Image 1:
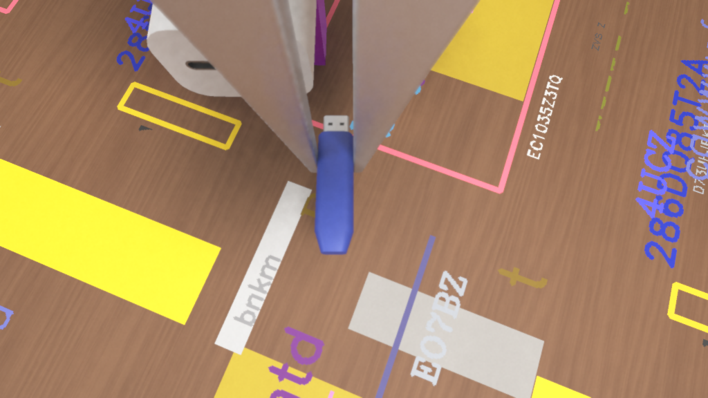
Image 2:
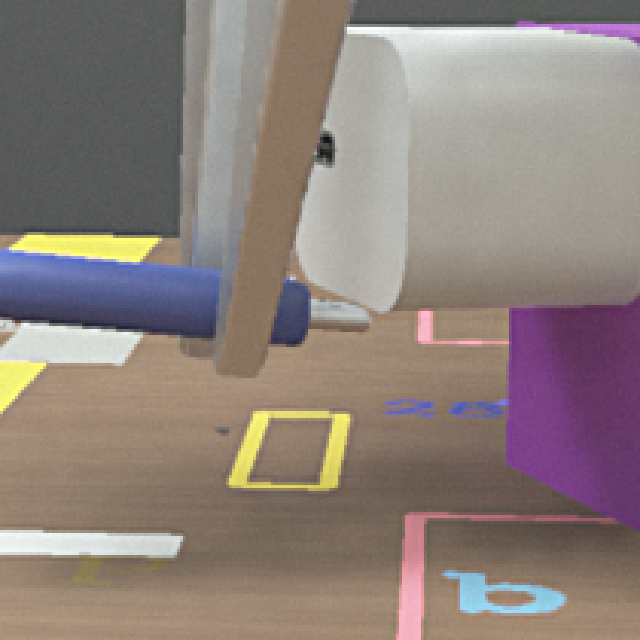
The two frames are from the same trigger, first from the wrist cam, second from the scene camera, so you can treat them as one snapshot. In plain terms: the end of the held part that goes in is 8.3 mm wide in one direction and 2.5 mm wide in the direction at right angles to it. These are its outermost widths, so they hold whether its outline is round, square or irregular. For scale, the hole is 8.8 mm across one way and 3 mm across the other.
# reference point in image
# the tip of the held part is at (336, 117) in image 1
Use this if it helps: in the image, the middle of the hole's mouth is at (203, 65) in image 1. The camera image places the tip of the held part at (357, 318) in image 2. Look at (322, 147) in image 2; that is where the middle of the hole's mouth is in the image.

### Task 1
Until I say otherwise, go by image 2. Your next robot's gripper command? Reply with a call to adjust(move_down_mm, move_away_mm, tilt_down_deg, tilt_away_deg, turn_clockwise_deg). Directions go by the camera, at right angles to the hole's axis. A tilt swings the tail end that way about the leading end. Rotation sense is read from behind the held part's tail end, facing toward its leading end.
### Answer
adjust(-19.3, 34.9, 7, 1, 0)
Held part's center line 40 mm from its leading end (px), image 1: (334, 239)
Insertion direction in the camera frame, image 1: [0.01, -0.97, 0.23]
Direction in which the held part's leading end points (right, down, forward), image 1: [0.00, -0.94, 0.35]
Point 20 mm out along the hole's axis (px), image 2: (160, 148)
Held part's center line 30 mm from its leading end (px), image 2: (82, 292)
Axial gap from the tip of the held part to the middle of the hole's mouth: 8.0 mm
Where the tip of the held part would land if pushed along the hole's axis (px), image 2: (427, 315)
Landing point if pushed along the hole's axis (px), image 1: (337, 94)

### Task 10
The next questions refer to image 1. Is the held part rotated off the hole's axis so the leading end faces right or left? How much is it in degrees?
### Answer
Right, 1 degree
